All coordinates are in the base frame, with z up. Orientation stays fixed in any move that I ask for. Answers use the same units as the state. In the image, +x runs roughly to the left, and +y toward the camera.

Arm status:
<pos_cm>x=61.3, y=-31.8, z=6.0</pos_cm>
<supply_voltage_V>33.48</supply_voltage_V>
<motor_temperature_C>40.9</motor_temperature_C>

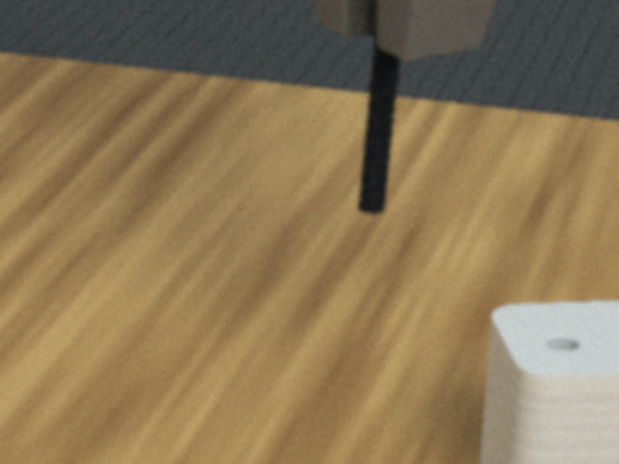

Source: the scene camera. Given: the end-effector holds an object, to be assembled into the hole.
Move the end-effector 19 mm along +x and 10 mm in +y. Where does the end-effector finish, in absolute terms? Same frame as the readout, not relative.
x=63.2, y=-30.8, z=6.0
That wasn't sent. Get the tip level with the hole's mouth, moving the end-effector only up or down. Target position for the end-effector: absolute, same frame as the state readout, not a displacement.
x=61.3, y=-31.8, z=4.7
